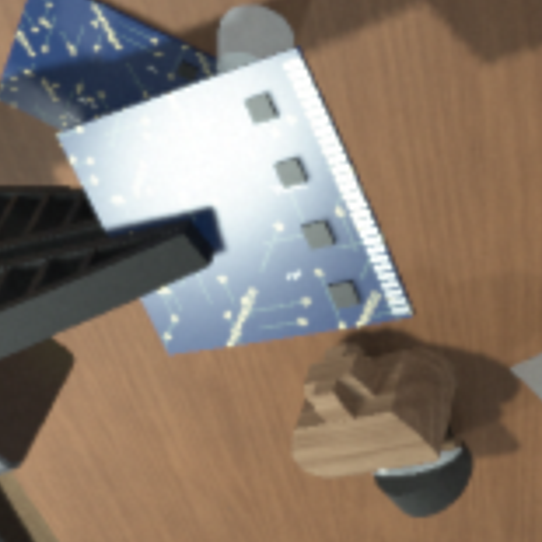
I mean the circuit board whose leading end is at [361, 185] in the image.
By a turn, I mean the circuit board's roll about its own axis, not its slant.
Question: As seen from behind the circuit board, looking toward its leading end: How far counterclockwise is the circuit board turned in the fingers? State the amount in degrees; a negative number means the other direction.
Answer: 19
